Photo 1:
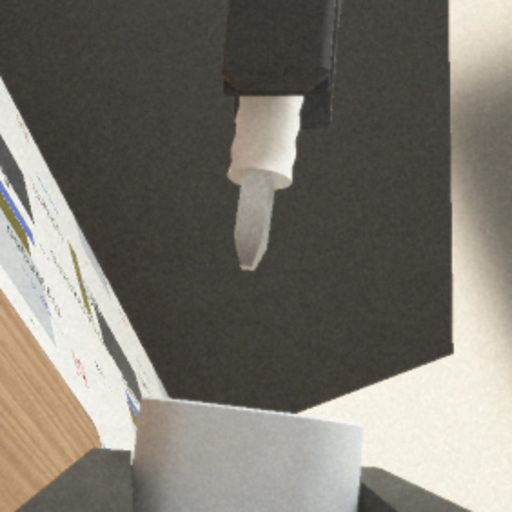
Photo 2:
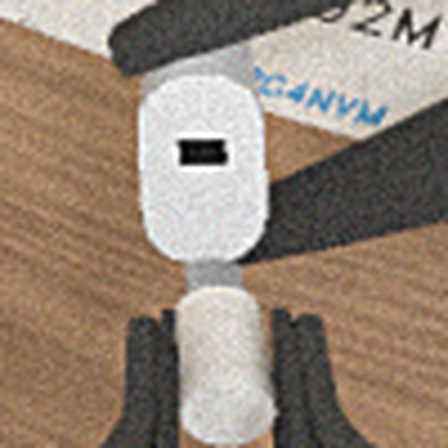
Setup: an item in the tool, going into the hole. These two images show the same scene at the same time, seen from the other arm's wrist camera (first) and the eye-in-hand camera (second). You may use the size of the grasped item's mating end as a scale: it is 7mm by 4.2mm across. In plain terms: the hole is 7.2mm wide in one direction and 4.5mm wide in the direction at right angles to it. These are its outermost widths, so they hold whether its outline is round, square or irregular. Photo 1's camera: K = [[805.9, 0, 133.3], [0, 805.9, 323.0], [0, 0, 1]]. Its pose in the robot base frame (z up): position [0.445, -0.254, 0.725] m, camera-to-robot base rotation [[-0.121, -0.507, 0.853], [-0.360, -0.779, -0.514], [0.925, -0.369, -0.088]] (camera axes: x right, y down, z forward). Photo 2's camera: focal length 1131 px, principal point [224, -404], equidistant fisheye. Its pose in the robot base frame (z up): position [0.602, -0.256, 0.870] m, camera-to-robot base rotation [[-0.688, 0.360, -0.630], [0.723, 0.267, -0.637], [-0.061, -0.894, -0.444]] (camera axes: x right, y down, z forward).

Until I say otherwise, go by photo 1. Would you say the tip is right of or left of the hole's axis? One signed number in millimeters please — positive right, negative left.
-6.7
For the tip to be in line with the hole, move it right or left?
Right
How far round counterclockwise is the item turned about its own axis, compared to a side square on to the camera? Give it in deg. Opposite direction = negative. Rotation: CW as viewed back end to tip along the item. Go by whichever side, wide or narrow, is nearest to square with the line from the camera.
-8
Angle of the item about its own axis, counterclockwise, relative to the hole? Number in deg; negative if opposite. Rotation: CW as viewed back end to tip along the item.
-2
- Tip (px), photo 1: [247, 268]
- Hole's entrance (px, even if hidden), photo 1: [276, 414]
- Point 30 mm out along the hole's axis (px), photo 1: [297, 218]
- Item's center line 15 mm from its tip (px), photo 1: [260, 173]
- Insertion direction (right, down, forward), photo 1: [-0.13, 0.98, -0.13]
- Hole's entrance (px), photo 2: [202, 152]
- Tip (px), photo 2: [211, 263]
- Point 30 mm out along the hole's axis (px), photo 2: [207, 253]
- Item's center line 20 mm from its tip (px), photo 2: [220, 344]
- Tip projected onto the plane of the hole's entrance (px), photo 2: [207, 190]
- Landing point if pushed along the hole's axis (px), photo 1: [230, 408]
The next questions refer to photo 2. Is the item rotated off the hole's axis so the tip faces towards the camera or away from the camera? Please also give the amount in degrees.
Away, 1 degree
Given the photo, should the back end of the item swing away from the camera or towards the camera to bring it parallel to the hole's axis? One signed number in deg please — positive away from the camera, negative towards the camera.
1
